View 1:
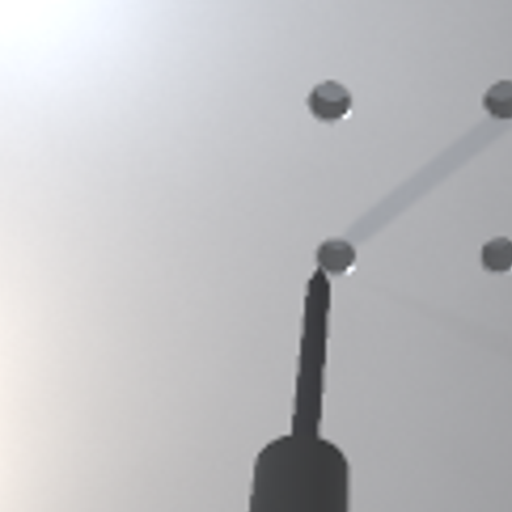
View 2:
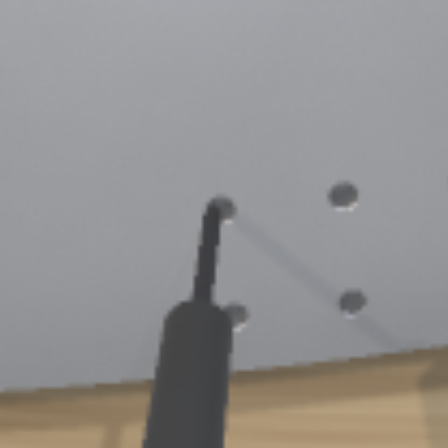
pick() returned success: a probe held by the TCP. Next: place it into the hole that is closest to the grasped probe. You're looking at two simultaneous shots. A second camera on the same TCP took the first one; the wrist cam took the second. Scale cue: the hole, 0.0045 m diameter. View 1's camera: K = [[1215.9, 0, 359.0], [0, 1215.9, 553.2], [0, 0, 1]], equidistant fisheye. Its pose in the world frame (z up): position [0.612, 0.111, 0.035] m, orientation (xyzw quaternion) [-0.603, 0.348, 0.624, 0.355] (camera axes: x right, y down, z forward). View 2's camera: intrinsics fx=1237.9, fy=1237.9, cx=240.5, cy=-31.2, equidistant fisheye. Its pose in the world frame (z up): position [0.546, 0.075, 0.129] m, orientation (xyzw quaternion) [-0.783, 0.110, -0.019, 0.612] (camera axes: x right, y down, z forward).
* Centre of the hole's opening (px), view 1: [336, 257]
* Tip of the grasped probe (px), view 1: [320, 268]
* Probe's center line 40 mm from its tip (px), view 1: [301, 480]
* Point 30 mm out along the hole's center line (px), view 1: [325, 386]
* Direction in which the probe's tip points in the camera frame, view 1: [0.02, -0.69, 0.72]
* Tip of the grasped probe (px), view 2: [214, 204]
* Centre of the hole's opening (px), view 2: [220, 210]
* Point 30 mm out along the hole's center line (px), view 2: [224, 302]
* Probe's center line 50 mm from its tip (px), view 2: [192, 375]
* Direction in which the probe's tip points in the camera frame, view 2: [0.03, -0.25, 0.97]
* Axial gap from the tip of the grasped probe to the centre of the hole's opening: 1 mm
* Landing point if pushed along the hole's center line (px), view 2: [214, 200]
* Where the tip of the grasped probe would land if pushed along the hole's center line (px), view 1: [321, 263]
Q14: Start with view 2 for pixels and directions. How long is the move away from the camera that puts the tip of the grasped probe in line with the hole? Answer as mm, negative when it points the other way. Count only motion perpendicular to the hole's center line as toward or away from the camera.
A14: 2
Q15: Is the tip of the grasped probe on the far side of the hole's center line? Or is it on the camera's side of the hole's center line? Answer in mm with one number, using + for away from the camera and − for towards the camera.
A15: -2
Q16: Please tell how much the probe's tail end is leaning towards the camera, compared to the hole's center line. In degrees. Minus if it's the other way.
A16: 0
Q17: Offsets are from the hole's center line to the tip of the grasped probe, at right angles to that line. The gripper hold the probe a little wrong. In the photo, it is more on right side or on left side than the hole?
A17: Left side
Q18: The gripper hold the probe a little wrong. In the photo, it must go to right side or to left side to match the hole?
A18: Right side
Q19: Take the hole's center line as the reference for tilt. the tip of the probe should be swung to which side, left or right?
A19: left
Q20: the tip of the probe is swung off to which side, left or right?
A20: right
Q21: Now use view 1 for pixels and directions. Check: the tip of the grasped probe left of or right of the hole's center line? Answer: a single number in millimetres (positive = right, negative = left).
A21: -2
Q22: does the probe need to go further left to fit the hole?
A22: no
